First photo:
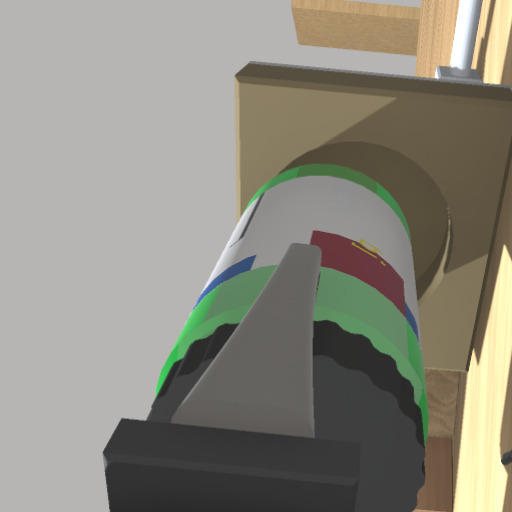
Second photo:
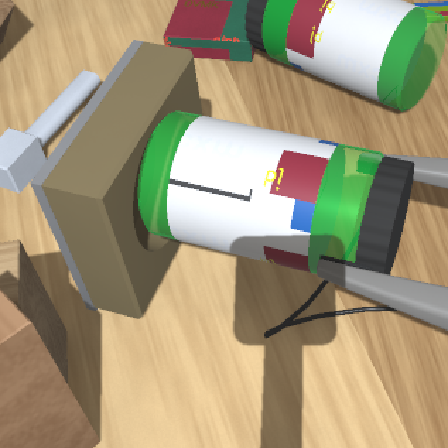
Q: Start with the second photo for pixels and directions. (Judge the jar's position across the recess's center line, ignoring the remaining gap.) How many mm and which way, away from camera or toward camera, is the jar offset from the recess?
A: 8.3 mm toward the camera.
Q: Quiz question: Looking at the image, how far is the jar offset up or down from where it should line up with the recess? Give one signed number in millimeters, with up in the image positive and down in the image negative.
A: +4.3 mm
